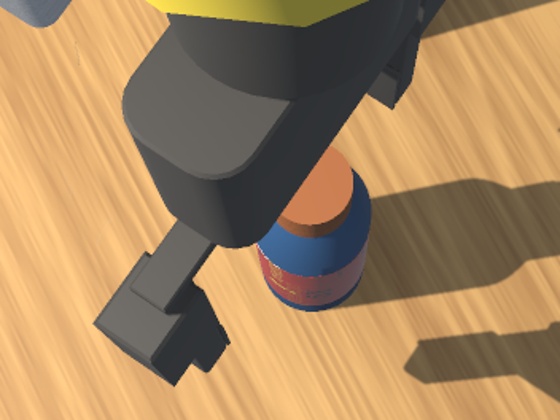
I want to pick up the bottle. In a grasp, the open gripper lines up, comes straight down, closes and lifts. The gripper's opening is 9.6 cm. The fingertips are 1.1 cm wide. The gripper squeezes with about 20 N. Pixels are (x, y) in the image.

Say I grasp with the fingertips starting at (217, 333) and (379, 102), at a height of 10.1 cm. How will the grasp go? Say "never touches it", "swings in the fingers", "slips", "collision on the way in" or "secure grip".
secure grip
